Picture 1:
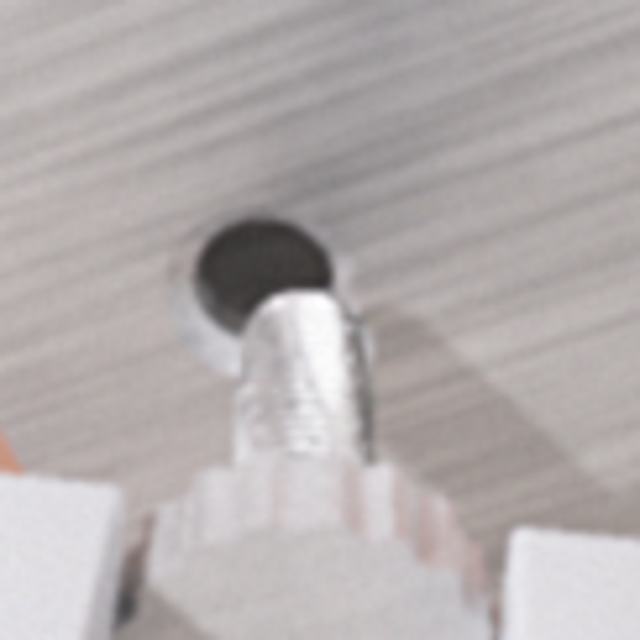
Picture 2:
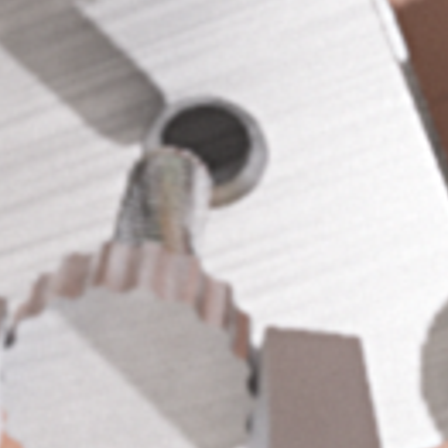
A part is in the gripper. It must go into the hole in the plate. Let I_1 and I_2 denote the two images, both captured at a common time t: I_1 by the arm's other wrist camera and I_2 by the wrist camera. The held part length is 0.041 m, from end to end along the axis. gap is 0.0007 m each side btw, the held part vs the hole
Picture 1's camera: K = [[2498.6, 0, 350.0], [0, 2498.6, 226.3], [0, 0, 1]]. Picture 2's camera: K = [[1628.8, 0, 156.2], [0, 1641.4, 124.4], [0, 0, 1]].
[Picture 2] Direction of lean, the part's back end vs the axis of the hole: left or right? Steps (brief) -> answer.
Tip at (168, 185)
30 mm back along its center line: (138, 331)
If it were straight, that would be at (156, 334)
The difference has a component of 17.8 px left
At about 10.3 px/mm, that's 17.8 / 10.3 = 1.7 mm
Its back end leans asin(1.7 / 30) = 3° that way, so its tip points right
=> left

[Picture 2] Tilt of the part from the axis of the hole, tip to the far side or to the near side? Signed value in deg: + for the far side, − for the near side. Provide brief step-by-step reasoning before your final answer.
If it were straight, the part would be seen about 29° from end-on
It's seen about 29° from end-on
Its back end leans 29 - 29 = 0°
=> 0

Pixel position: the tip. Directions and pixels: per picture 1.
(307, 348)

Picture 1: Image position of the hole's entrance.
(262, 294)

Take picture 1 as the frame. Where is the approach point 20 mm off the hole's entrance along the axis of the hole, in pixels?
(240, 427)

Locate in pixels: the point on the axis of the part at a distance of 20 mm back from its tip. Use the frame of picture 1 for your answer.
(305, 495)

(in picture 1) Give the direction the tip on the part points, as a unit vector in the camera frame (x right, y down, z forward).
[-0.01, -0.45, 0.89]

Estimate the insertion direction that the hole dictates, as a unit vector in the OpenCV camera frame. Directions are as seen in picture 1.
[0.05, -0.45, 0.89]

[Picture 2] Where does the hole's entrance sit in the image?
(204, 154)

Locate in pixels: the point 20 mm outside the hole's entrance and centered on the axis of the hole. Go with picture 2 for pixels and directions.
(200, 241)

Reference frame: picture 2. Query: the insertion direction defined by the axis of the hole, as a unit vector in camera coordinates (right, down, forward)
[0.05, -0.45, 0.89]

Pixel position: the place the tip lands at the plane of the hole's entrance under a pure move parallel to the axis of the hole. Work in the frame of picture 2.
(171, 152)

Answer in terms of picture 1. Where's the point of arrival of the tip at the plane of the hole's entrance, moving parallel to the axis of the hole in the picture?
(313, 297)

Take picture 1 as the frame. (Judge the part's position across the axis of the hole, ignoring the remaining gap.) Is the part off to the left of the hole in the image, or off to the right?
It's off to the right.
